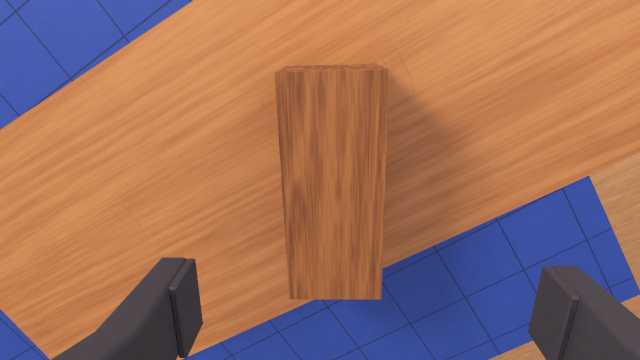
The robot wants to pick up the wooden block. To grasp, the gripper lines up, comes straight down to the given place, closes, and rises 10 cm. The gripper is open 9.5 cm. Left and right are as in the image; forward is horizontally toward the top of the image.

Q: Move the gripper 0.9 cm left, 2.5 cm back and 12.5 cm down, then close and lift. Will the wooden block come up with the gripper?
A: No

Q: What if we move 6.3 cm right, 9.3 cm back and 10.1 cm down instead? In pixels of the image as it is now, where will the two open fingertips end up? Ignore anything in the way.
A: (371, 321) and (529, 325)
